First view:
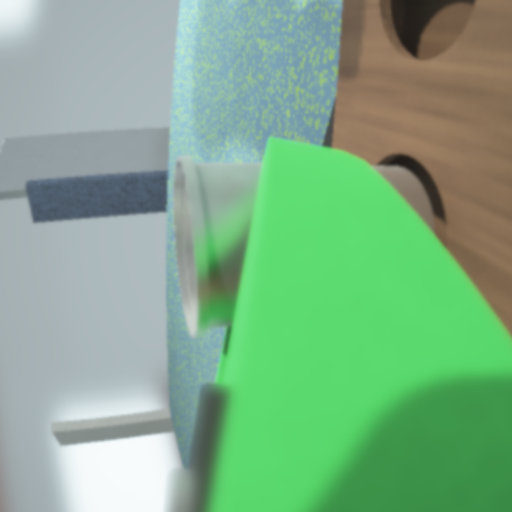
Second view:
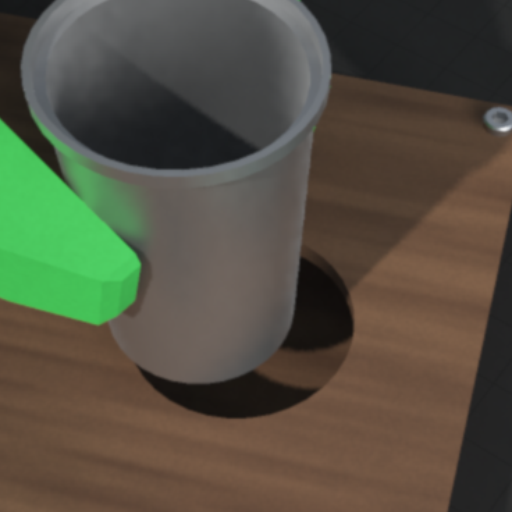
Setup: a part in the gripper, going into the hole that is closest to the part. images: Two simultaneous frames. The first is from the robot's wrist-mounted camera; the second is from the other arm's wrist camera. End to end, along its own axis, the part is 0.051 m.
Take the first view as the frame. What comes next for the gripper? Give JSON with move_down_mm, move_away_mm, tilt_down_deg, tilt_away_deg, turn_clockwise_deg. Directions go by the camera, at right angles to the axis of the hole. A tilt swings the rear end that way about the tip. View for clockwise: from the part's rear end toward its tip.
{"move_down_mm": -0.6, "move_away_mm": 6.2, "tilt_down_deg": 1, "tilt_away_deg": -2, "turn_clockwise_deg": 0}
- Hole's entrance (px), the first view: (398, 227)
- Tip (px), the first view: (396, 229)
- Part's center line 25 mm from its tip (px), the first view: (301, 237)
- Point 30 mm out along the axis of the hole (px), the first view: (291, 237)
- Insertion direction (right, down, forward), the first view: [0.93, -0.08, 0.35]
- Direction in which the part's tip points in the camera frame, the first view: [0.95, -0.08, 0.32]
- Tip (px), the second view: (201, 304)
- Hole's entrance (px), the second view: (240, 319)
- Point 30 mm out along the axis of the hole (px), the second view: (227, 199)
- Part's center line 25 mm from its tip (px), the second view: (191, 202)
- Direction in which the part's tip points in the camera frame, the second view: [-0.05, 0.49, 0.87]
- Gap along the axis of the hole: 5 mm
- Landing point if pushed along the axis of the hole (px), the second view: (204, 321)
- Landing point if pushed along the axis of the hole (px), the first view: (412, 228)

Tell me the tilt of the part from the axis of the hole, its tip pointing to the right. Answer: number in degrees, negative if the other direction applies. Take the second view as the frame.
-2
